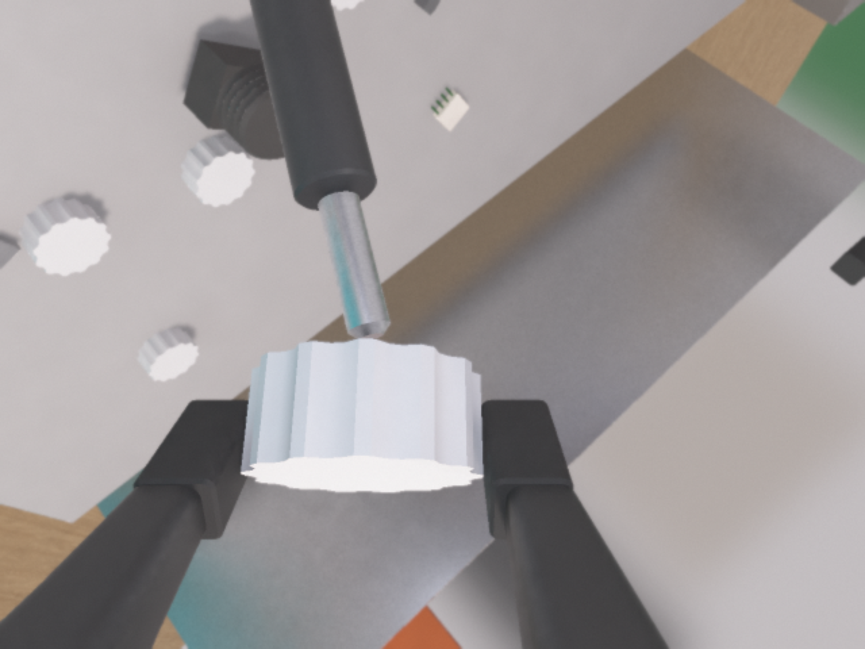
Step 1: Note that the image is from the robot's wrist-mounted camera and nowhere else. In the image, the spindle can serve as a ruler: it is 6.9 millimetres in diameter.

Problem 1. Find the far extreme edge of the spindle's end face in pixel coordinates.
(371, 339)
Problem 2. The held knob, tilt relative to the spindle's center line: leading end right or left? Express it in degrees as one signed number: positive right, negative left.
15
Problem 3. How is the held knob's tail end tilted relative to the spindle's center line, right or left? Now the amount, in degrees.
Left, 15 degrees
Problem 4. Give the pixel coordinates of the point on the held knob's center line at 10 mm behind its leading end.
(365, 443)
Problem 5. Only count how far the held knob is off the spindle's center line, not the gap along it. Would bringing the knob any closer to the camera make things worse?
Yes
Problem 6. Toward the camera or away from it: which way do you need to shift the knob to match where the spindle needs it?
Away
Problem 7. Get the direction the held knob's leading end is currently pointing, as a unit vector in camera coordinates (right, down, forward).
[0.00, -0.93, 0.37]
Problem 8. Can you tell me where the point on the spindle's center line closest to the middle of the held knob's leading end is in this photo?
(380, 376)
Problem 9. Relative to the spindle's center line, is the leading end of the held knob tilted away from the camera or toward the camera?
Away
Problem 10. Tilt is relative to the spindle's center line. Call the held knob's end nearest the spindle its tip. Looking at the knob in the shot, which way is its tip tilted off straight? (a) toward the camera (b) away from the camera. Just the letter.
b
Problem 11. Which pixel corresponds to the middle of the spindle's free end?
(371, 337)
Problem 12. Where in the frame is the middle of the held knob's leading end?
(368, 377)
